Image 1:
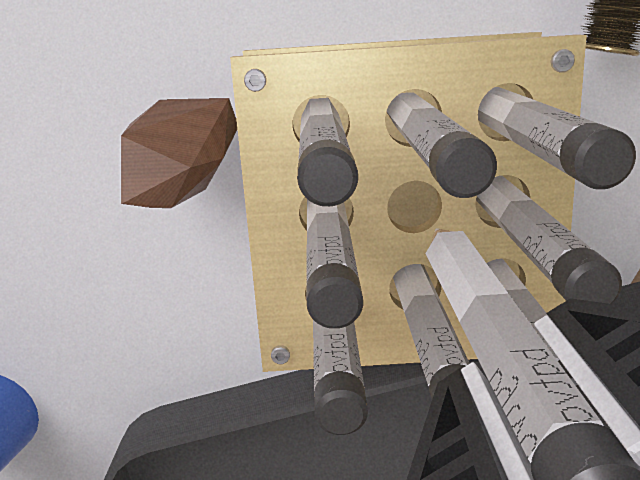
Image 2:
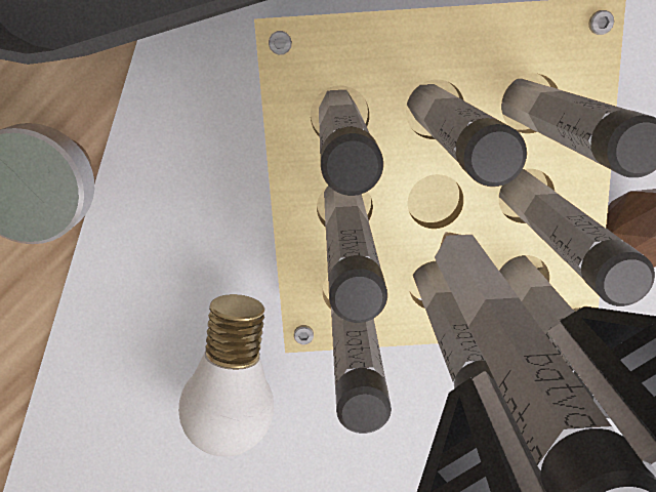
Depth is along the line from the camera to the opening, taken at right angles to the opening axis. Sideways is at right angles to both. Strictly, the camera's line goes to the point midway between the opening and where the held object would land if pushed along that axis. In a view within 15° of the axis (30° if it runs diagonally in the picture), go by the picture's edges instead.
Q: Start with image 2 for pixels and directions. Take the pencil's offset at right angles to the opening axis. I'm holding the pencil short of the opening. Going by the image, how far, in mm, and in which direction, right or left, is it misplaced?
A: 1.5 mm, left
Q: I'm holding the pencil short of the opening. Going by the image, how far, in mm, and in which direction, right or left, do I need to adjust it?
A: 1.5 mm, right
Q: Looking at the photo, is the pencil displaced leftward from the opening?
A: Yes
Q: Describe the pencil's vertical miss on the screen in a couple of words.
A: Too far down
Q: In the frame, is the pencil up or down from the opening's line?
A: It's down from the line in the frame.
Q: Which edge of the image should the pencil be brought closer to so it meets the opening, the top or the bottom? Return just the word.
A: top
